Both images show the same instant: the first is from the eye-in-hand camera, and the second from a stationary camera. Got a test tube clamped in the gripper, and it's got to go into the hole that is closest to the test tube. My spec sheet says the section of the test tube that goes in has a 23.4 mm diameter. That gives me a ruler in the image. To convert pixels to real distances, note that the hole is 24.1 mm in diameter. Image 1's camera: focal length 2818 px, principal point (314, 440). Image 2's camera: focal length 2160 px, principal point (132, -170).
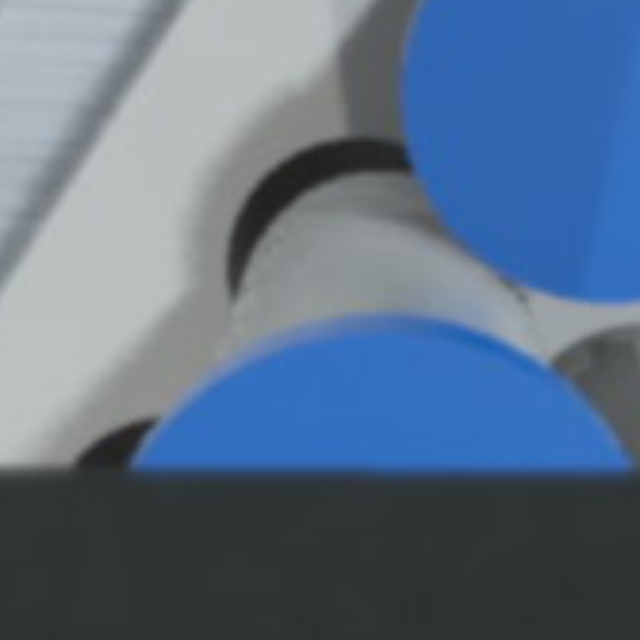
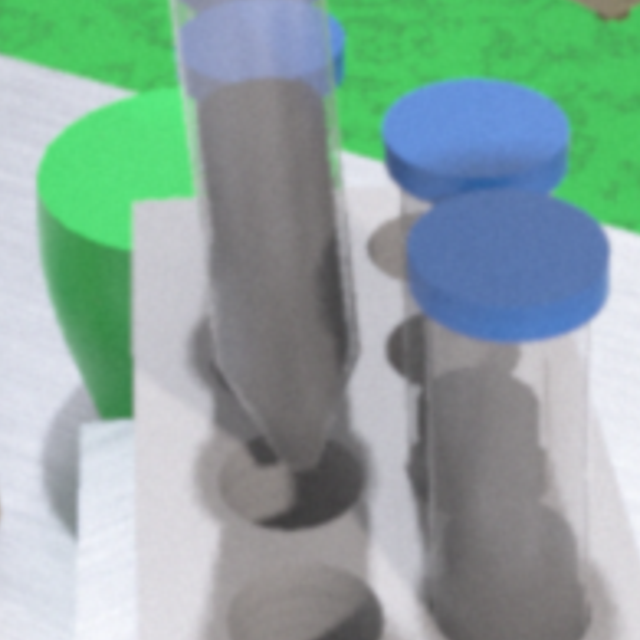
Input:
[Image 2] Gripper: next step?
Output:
Tilt the test tube's back end 3° right and 4° to the near side, pivoting on its tip. Shift the test tube 2 mm left and 1 mm to the near side. Then guide it straight in.

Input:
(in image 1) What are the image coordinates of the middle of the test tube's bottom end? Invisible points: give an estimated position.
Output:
(381, 277)

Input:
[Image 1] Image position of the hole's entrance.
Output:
(358, 268)

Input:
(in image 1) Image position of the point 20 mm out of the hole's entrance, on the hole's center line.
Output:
(357, 319)

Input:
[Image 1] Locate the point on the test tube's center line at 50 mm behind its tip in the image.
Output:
(381, 373)

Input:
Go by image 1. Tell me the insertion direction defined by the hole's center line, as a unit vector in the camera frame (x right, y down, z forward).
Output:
[0.02, -0.27, 0.96]

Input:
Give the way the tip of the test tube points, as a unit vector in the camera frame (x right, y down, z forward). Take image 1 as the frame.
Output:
[0.02, -0.19, 0.98]

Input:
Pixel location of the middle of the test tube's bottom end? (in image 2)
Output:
(300, 459)

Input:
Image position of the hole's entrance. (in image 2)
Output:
(290, 479)

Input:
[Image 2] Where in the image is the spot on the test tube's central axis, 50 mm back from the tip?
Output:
(270, 195)

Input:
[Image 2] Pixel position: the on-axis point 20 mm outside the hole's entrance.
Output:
(285, 382)

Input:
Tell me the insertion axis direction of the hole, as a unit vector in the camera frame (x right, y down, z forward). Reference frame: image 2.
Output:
[0.08, 0.91, 0.41]

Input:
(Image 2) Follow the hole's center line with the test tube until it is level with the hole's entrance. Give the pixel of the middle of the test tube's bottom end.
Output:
(301, 474)

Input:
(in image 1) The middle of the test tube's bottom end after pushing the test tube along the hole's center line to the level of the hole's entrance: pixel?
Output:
(381, 270)
